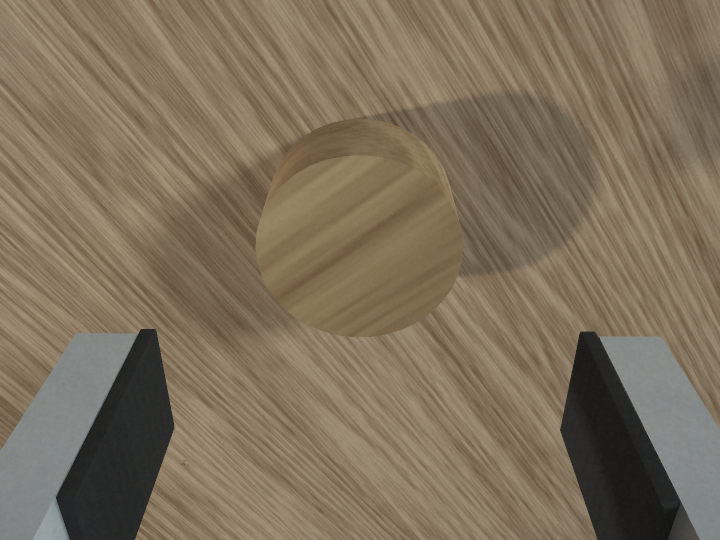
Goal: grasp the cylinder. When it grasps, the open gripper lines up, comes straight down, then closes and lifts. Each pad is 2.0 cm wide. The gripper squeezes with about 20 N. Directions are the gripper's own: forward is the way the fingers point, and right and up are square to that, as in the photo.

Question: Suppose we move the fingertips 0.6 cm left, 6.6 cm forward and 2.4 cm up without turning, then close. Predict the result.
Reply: A finger catches its edge, and pushes it aside.
